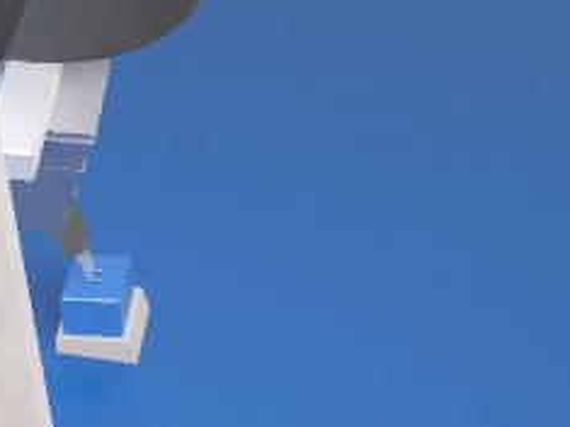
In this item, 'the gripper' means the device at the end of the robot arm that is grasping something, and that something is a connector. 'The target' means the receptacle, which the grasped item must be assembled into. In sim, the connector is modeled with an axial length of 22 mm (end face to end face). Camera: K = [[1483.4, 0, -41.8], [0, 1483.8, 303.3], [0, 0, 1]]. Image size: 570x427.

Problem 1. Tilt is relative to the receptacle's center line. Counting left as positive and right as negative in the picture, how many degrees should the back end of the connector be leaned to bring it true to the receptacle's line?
-18°
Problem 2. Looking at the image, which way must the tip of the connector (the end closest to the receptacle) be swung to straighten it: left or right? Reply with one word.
left
